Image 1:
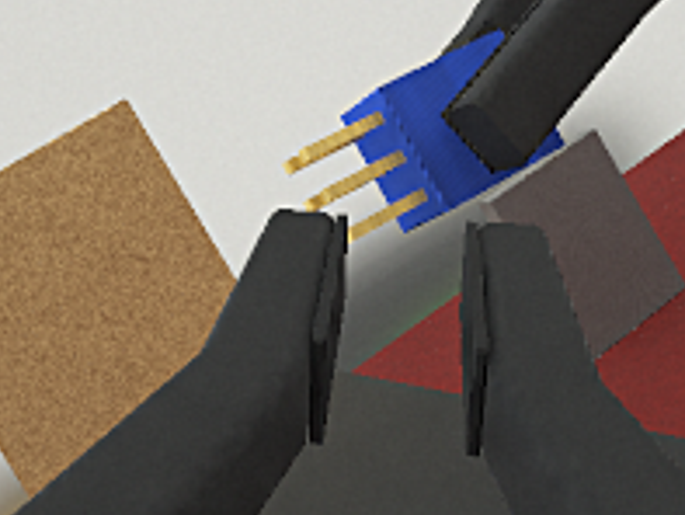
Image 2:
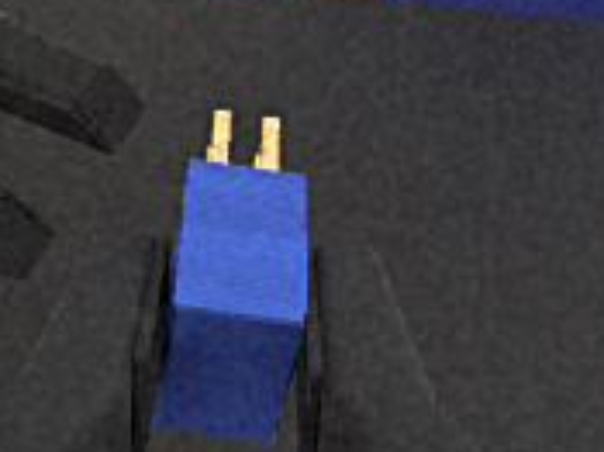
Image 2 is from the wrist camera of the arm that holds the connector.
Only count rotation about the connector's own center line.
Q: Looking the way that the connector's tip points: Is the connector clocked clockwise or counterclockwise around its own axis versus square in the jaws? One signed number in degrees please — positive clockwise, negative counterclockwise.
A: +6
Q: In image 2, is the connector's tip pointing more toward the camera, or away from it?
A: away
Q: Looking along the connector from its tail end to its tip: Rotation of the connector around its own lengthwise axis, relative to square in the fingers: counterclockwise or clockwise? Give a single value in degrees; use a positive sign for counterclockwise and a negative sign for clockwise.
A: -6
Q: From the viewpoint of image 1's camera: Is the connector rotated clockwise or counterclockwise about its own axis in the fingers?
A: counterclockwise
